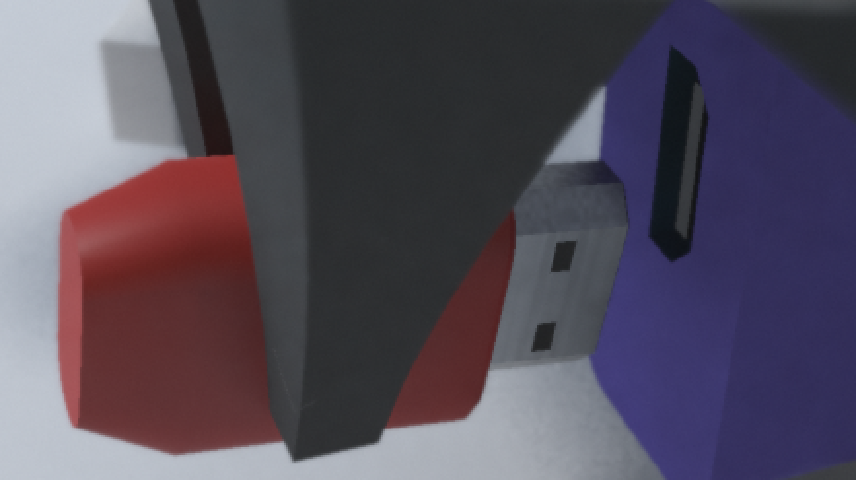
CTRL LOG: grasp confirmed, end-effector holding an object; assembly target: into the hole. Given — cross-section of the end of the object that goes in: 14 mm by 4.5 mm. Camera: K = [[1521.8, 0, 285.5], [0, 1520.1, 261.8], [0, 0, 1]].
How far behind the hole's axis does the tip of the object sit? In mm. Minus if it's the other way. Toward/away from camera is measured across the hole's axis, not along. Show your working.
Tip at (598, 271), hole at (678, 164)
Gap along the axis ≈ 5.9 mm
Pushed straight in, it lands at (680, 252)
Its miss has a component of 17.6 px away from the viewer
Scale that way ≈ 7.17 px/mm
Offset = 17.6 / 7.17 = 2.5 mm
Answer: +2.5
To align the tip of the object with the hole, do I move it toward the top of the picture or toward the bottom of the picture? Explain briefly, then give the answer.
Tip at (598, 271), hole at (678, 164)
Gap along the axis ≈ 5.9 mm
Pushed straight in, it lands at (680, 252)
Its miss has a component of 85.4 px toward the bottom of the picture
Scale that way ≈ 15.53 px/mm
Offset = 85.4 / 15.53 = 5.5 mm
Answer: Up
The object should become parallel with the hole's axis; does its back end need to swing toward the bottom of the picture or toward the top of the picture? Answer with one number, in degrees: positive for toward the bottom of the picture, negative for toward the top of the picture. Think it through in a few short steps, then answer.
Tip at (598, 271)
30 mm back along its center line: (141, 314)
If it were straight, that would be at (143, 376)
The difference has a component of 61.6 px toward the top of the picture
At about 16.83 px/mm, that's 61.6 / 16.83 = 3.7 mm
Its back end leans asin(3.7 / 30) = 7° that way, so its tip points toward the bottom of the picture
Answer: +7
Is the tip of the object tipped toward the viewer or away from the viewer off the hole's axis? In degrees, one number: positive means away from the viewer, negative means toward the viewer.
+5
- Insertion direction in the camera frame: [0.96, -0.21, 0.21]
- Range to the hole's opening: 10.0 cm
